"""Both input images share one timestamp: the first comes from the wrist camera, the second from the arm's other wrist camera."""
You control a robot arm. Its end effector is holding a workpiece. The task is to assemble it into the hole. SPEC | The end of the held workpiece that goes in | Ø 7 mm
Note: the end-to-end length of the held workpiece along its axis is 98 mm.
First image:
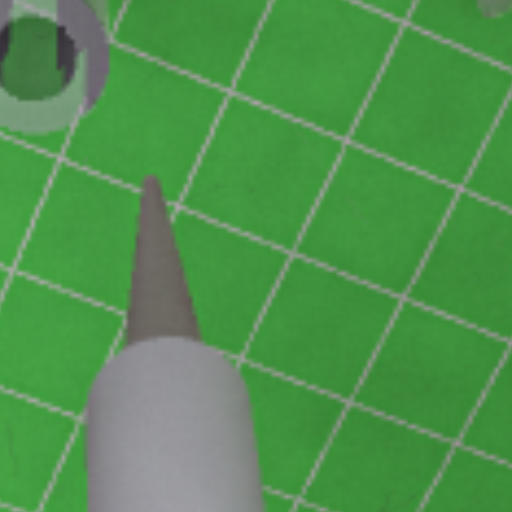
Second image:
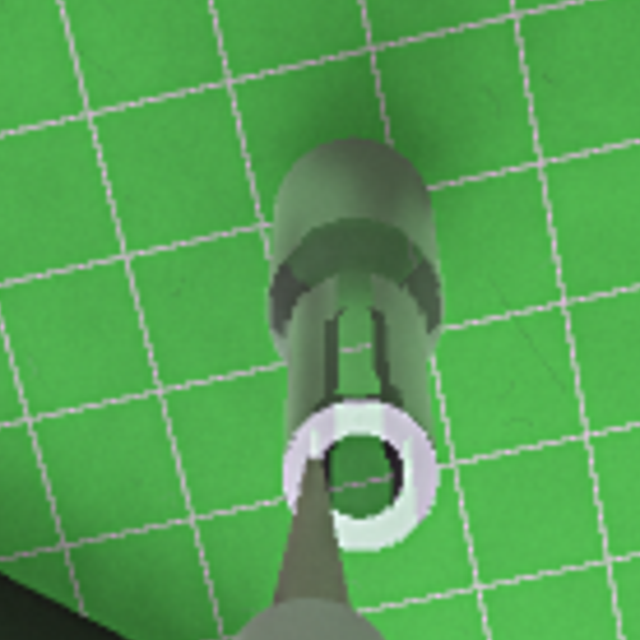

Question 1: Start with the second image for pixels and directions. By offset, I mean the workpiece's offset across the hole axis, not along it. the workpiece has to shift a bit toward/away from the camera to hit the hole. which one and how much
away, 9.4 mm
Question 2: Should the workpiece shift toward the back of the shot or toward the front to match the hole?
Toward the back
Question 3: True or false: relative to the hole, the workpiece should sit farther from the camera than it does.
True
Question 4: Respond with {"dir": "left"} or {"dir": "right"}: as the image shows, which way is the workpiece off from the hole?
{"dir": "left"}
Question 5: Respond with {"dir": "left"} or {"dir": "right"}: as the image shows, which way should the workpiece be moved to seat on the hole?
{"dir": "right"}
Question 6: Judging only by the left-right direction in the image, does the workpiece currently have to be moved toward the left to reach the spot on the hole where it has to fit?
No
